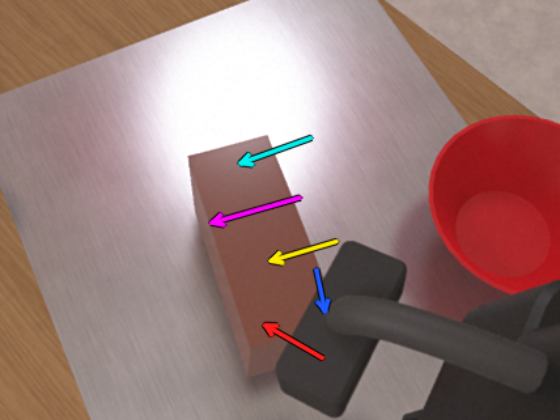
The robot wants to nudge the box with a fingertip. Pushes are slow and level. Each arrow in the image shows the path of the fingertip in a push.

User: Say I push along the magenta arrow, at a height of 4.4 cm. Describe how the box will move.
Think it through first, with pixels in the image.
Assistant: The push goes from (299, 197) to (212, 222).
In the image, it goes mostly left.
The center of mass is at (257, 258).
The push's line passes above the center of mass.
Pushing left, above the center of mass, turns it counterclockwise.
Answer: It slides, and turns counterclockwise by about 35° (seen from above).
